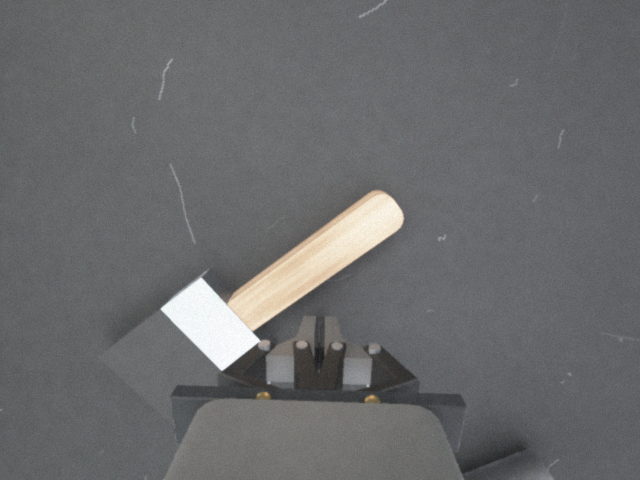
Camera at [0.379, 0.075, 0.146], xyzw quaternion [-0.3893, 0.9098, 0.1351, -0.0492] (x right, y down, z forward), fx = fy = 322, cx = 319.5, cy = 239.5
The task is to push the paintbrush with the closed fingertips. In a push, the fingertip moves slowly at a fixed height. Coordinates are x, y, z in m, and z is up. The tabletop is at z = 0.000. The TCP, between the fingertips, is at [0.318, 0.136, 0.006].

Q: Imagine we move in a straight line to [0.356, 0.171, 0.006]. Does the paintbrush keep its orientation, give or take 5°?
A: Yes

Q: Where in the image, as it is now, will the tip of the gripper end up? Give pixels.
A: [216, 321]

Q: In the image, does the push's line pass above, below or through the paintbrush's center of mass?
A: Through it
